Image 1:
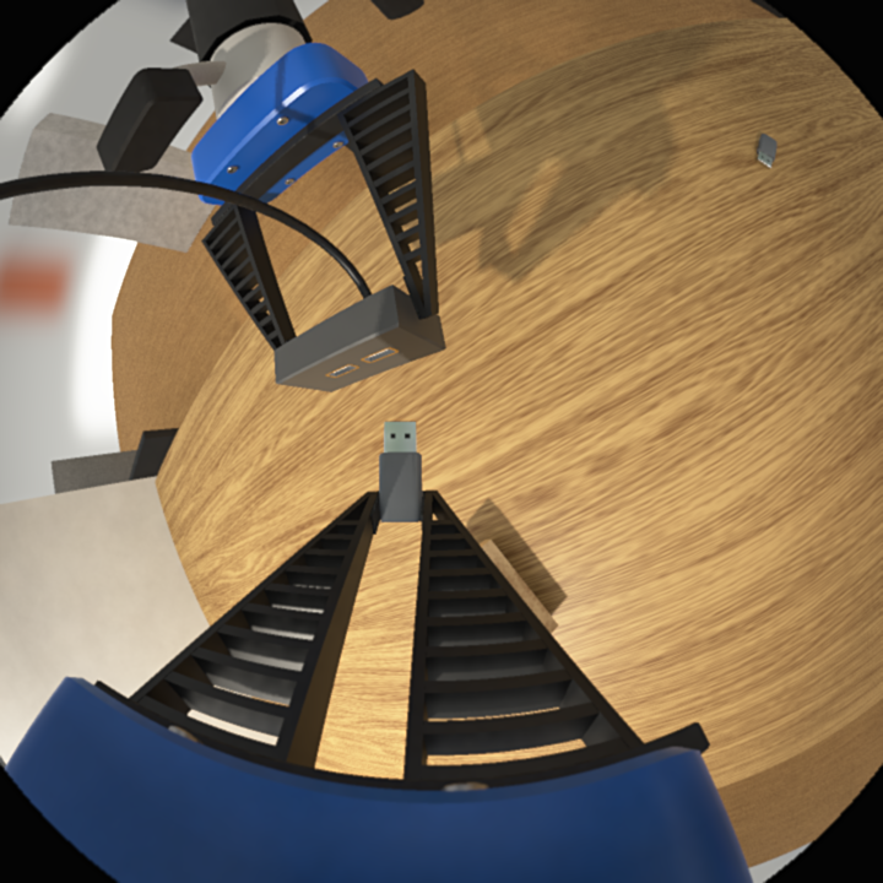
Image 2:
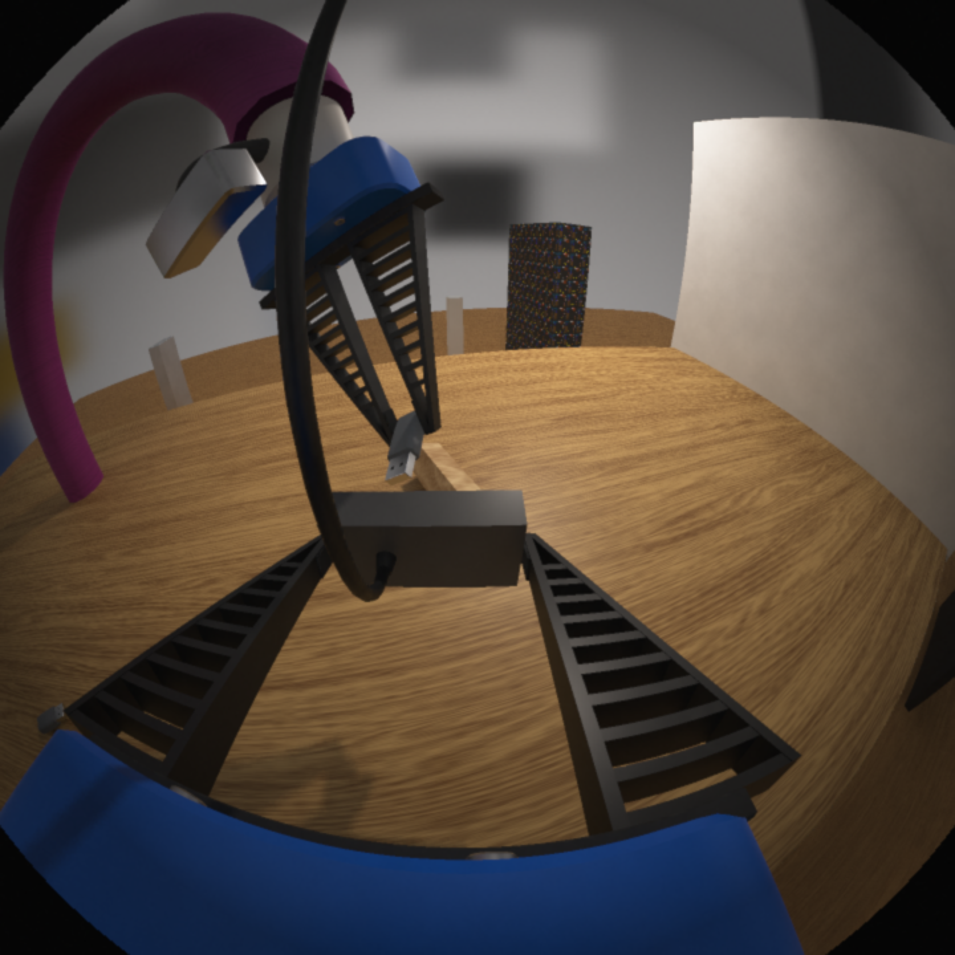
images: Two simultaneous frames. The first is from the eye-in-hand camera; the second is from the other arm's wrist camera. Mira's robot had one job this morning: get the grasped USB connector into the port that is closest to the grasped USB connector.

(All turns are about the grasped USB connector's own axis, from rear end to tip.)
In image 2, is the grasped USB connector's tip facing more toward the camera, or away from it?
Toward
